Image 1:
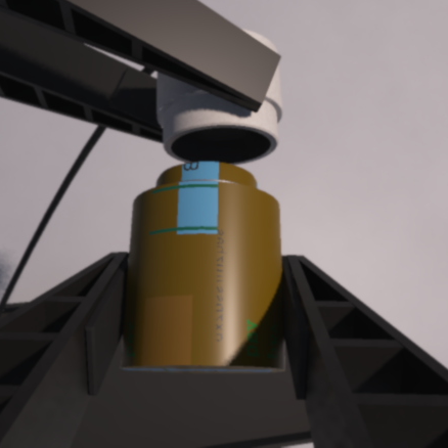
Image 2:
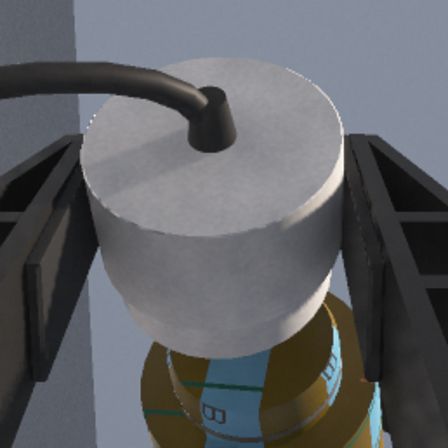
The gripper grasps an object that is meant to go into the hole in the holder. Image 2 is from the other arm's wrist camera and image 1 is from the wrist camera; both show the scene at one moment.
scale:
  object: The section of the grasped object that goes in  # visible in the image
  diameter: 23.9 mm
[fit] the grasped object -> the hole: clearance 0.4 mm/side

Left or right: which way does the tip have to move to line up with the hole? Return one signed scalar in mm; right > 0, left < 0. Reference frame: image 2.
-2.6
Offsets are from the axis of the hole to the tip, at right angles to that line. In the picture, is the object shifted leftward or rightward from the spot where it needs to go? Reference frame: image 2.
It's shifted rightward.
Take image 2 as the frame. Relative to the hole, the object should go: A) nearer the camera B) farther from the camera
B
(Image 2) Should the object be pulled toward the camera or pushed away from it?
pushed
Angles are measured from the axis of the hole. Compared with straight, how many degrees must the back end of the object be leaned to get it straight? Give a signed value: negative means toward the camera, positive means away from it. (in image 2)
+4°
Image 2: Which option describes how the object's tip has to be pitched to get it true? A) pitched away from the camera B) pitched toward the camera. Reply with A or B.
B
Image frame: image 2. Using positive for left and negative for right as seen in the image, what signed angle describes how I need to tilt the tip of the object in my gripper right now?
-4°
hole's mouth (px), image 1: (220, 147)
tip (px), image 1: (207, 181)
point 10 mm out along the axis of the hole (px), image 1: (222, 186)
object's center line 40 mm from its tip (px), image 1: (203, 359)
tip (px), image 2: (251, 337)
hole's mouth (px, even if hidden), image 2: (225, 267)
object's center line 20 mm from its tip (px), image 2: (268, 425)
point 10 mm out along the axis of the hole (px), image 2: (230, 313)
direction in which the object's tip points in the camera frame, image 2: [-0.12, -0.85, -0.52]
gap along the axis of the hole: 9.9 mm
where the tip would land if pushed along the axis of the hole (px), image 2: (247, 291)
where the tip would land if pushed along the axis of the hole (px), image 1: (206, 142)
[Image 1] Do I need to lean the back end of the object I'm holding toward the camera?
No.
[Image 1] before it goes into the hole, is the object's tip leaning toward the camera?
no
